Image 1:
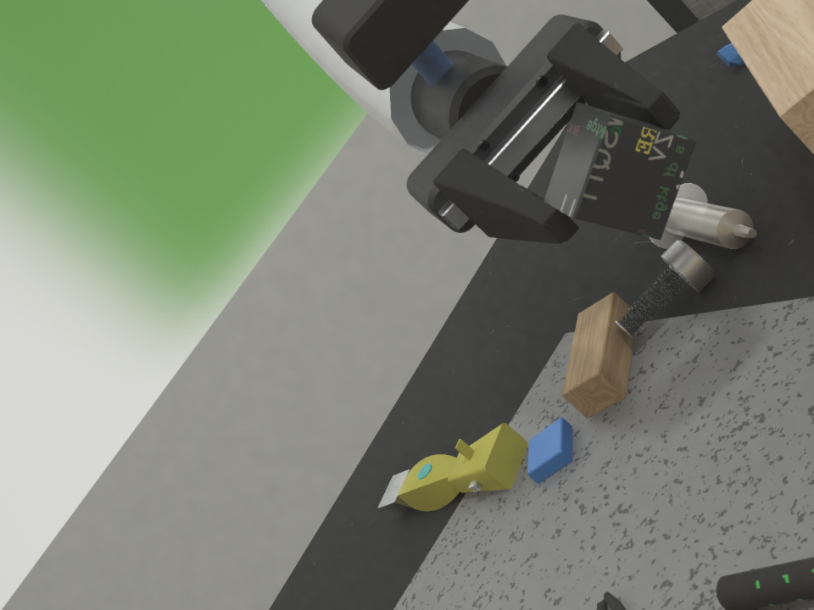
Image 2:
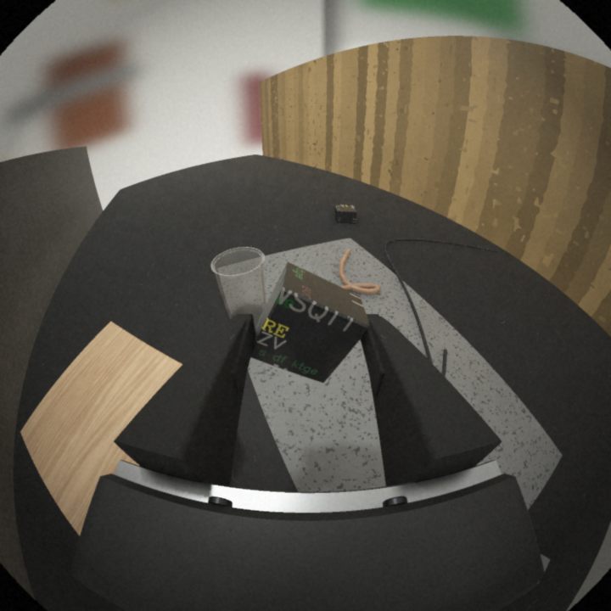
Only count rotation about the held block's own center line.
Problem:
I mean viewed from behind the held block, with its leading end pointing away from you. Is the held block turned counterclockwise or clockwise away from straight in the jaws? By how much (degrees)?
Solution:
clockwise, 27 degrees

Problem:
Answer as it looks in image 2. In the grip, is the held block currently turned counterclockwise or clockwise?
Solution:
clockwise

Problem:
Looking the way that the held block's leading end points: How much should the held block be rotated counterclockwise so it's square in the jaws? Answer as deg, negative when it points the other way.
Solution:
27

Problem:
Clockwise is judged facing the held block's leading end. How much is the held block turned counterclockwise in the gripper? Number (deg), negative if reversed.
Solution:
27
